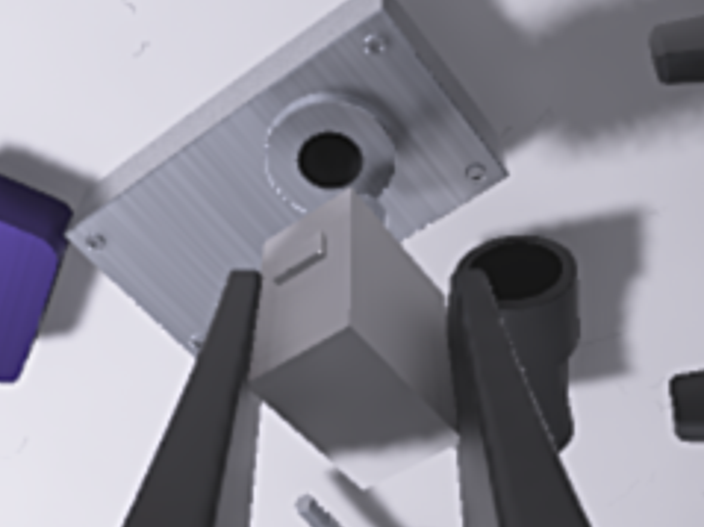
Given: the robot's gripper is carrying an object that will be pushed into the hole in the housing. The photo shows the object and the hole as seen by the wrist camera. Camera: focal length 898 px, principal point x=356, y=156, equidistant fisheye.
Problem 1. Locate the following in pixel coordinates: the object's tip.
x=356, y=217
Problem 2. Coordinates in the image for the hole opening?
x=330, y=161
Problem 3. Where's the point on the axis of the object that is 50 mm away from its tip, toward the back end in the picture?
x=357, y=389
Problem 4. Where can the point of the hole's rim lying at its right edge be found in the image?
x=363, y=162
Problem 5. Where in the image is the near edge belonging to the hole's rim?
x=330, y=131
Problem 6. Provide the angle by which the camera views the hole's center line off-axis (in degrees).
29°
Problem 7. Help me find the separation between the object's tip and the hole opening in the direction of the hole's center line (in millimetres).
8.3 mm
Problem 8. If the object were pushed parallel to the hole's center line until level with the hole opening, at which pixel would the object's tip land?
x=356, y=196
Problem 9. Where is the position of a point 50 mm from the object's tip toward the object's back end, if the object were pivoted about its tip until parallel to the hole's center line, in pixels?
x=357, y=389
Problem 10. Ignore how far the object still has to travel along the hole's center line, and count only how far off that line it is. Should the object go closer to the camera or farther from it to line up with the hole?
Closer
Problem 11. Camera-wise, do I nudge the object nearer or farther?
nearer
